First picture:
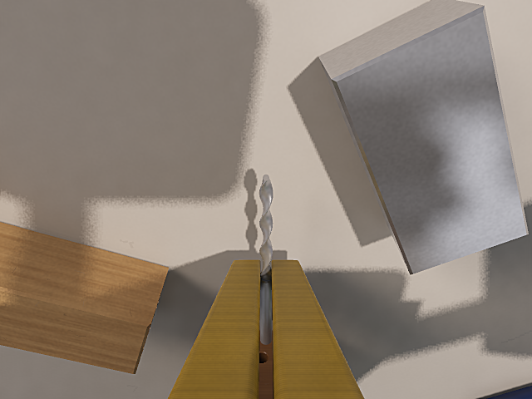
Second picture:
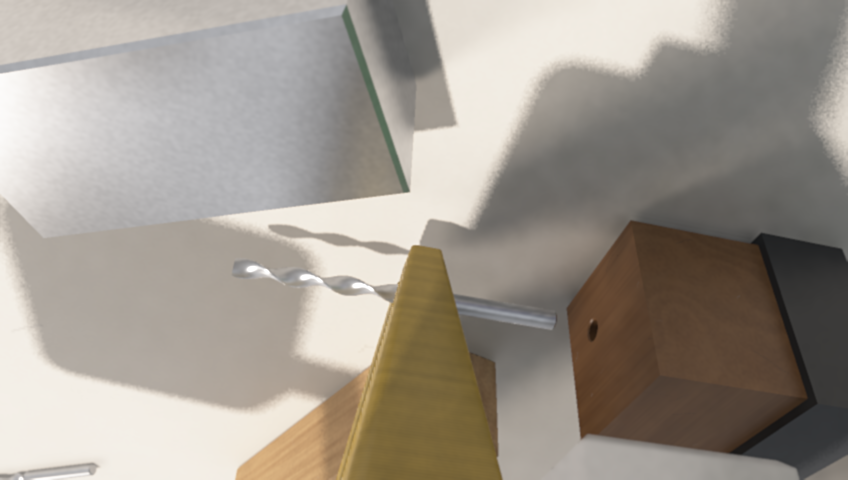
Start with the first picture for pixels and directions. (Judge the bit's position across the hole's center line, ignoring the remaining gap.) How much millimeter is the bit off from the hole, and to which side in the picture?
1.2 mm to the right
